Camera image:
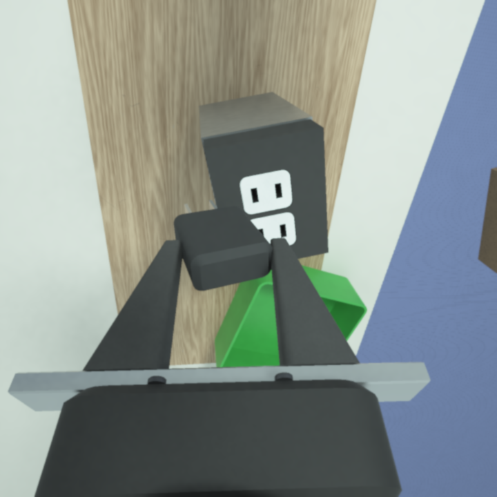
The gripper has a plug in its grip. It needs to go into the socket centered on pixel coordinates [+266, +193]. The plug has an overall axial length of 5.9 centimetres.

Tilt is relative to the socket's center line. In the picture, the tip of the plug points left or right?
left
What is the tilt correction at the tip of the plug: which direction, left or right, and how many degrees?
Right, 12°
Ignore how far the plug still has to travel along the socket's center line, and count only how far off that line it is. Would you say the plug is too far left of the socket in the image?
Yes
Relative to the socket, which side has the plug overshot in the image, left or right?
Left
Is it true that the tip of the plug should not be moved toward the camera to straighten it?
Yes
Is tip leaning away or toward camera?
toward
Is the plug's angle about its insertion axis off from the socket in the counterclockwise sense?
No.
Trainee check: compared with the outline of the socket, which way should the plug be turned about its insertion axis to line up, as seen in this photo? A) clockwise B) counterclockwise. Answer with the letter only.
B
